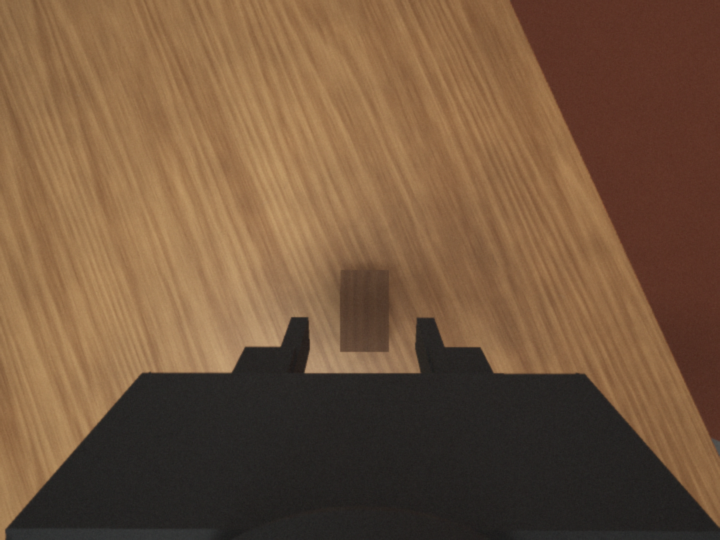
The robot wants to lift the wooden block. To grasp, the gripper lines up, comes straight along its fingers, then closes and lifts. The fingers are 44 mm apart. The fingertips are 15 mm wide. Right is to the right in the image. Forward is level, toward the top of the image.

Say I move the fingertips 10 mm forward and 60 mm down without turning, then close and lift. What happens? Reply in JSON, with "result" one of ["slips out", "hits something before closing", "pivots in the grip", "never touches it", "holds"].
{"result": "never touches it"}

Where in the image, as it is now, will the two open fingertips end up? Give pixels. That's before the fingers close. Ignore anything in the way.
(324, 305) and (402, 305)

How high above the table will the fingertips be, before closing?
40 mm

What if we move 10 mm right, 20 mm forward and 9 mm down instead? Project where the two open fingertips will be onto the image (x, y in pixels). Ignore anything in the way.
(335, 284) and (435, 285)

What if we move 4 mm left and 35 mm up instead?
(282, 340) and (416, 340)

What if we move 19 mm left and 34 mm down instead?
(281, 326) and (369, 326)

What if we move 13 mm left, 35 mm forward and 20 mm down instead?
(287, 253) and (380, 253)
